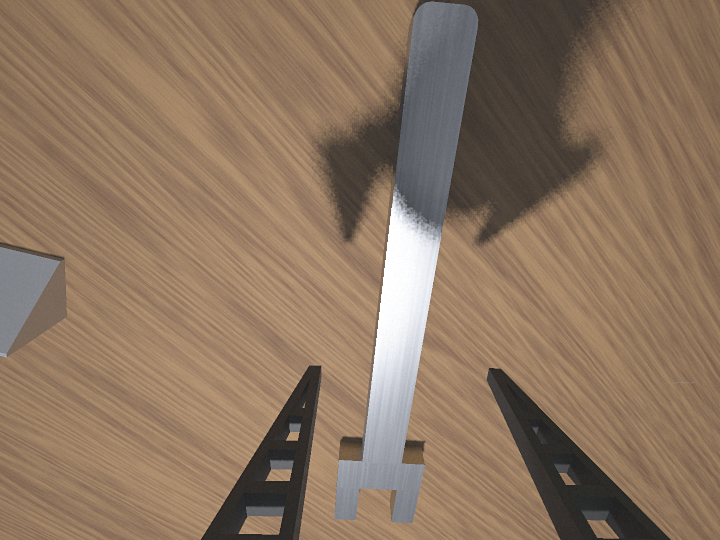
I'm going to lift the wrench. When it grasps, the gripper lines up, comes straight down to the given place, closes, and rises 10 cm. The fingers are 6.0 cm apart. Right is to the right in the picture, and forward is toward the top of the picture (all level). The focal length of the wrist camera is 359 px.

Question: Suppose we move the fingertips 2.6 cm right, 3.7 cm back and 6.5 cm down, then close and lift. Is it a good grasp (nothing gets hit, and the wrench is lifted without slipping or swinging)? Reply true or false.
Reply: false
